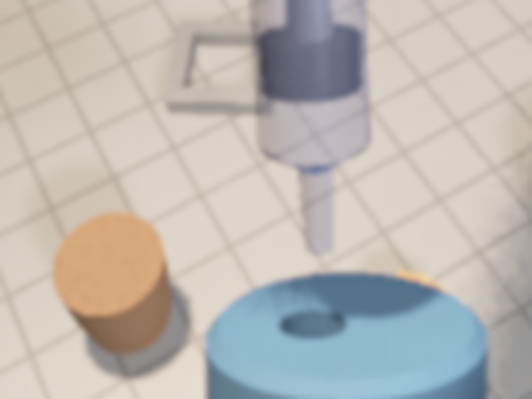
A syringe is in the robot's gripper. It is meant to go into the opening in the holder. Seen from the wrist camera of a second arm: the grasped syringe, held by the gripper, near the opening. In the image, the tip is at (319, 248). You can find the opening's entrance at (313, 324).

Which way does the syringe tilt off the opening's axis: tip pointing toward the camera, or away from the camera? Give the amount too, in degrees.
away, 8°

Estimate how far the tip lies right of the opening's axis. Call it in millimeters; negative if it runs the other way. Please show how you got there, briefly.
Tip at (319, 248), opening at (313, 324)
Gap along the axis ≈ 9.8 mm
Pushed straight in, it lands at (319, 328)
Its miss has a component of 6.5 px right
Scale that way ≈ 8.3 px/mm
Offset = 6.5 / 8.3 = 0.8 mm
=> 0.8
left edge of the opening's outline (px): (278, 325)
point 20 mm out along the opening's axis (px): (313, 161)
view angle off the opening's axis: 67°
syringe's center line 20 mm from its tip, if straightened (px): (319, 82)
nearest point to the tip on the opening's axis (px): (313, 245)
